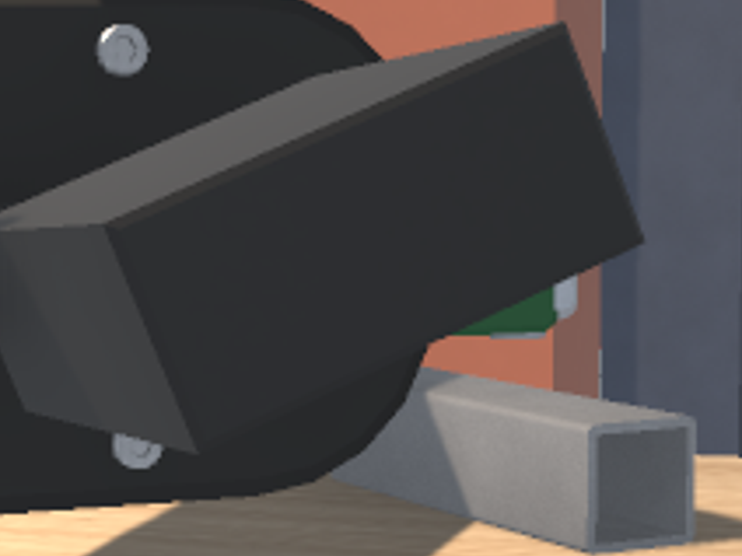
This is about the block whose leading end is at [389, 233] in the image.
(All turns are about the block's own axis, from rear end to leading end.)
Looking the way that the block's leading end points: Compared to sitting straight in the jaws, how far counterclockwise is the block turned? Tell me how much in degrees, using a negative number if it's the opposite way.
-21.0
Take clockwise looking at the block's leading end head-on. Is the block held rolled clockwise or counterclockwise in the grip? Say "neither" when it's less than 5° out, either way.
Counterclockwise
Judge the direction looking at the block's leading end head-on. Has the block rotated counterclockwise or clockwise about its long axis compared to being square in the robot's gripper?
Counterclockwise
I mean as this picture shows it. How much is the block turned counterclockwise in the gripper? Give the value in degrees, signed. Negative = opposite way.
21.0
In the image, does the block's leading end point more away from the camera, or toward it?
Toward
